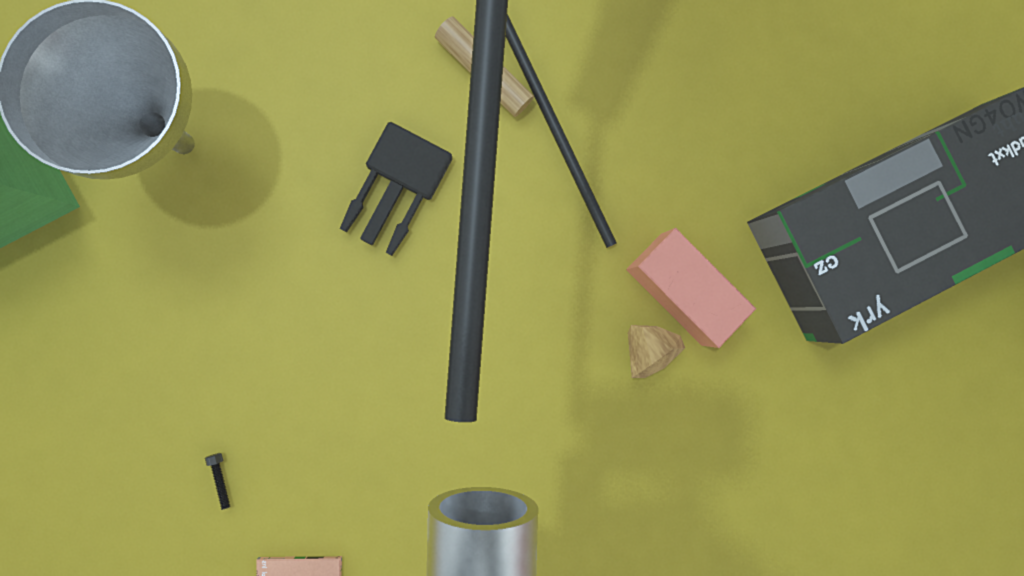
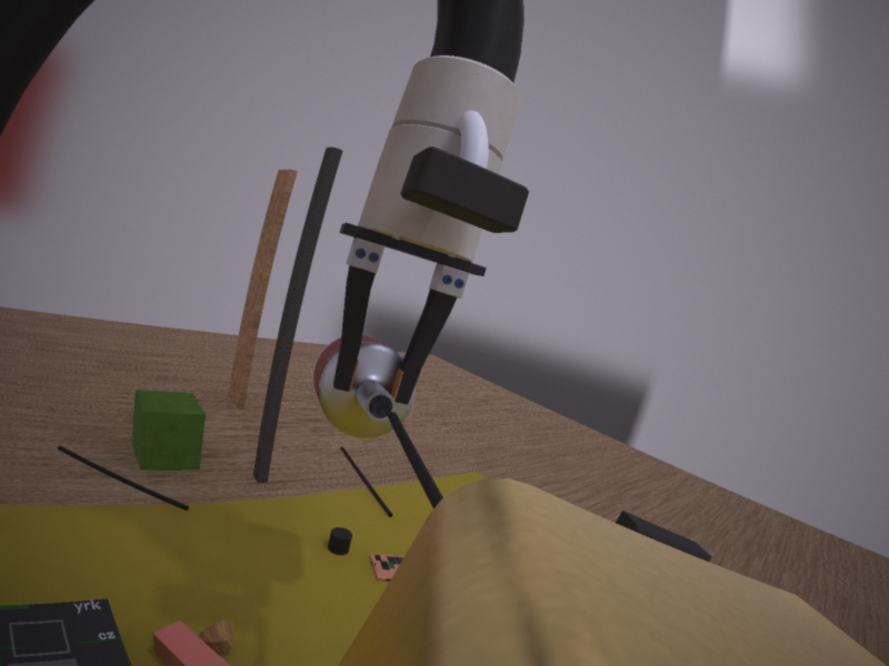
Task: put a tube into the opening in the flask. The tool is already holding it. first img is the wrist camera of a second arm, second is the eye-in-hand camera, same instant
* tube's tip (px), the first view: (460, 419)
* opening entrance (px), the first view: (483, 506)
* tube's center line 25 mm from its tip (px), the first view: (472, 262)
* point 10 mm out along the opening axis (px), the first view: (485, 444)
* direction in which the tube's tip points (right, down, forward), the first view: [-0.07, 1.00, -0.02]
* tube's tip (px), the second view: (392, 416)
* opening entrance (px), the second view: (380, 406)
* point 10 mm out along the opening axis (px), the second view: (384, 411)
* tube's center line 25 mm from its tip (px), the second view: (401, 432)
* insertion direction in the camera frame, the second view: [-0.34, -0.10, 0.93]
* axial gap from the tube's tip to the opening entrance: 14 mm
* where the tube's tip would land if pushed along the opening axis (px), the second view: (386, 409)
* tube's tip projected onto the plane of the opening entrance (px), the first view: (458, 503)
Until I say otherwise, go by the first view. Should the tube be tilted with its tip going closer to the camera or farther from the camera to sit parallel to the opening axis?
farther
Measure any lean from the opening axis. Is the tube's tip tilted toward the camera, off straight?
Yes.
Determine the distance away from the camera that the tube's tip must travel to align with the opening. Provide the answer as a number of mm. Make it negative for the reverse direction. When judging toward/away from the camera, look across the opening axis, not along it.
-1
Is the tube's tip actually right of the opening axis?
no
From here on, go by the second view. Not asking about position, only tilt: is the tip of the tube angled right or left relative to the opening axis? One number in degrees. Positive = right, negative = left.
4
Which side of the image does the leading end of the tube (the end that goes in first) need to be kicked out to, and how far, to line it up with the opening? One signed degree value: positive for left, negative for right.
4°
